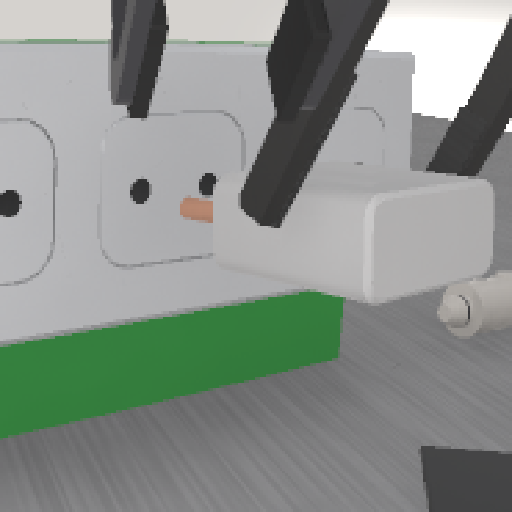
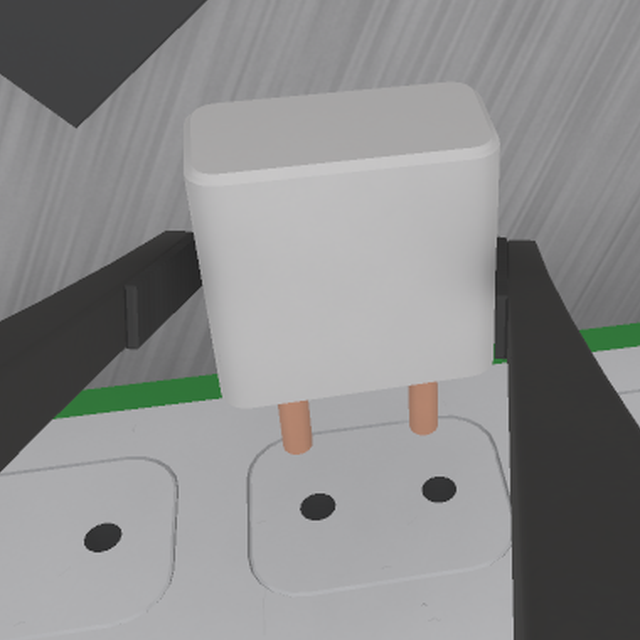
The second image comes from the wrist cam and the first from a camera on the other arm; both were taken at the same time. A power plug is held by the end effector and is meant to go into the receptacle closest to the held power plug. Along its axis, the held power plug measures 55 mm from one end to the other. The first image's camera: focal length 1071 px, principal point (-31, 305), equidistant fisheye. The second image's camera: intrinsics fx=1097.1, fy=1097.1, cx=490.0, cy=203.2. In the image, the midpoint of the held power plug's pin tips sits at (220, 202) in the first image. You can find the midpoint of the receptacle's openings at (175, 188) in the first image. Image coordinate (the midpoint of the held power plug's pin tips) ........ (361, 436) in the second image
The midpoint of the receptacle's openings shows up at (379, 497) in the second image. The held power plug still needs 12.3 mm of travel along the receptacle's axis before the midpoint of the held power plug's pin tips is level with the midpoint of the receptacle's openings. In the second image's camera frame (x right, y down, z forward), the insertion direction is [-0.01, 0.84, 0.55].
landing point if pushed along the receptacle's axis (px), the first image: (181, 194)
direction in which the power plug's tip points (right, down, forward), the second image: [-0.02, 0.81, 0.58]
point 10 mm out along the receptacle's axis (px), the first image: (206, 194)

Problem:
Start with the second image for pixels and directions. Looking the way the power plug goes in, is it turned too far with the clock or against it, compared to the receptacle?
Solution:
Against it

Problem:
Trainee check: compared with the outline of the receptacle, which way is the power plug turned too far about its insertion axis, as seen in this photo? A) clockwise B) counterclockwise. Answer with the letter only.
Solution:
B

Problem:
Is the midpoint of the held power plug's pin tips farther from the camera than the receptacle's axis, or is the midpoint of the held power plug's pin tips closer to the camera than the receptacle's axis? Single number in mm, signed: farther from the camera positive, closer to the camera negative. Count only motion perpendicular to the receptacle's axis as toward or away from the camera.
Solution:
1.4

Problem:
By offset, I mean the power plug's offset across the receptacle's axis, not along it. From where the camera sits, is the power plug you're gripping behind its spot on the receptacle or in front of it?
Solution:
Behind
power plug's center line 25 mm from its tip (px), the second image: (353, 311)

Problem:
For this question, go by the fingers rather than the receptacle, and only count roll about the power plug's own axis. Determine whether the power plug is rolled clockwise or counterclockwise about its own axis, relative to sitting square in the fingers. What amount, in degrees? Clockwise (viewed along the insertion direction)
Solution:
14° counterclockwise

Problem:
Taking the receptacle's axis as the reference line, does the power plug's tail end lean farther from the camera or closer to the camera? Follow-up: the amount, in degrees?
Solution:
3° closer

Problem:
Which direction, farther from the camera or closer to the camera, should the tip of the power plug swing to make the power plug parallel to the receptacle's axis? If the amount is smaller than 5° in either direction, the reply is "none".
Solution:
none
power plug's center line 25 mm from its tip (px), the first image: (309, 217)
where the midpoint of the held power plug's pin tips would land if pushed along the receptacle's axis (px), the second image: (365, 492)

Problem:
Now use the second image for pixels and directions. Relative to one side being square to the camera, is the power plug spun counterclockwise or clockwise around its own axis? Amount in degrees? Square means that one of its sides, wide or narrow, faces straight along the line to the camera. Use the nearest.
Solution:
4° counterclockwise
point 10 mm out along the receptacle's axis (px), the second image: (376, 452)

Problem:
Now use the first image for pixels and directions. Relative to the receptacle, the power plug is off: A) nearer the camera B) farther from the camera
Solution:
B

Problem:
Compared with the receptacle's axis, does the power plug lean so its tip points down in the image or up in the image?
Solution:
down
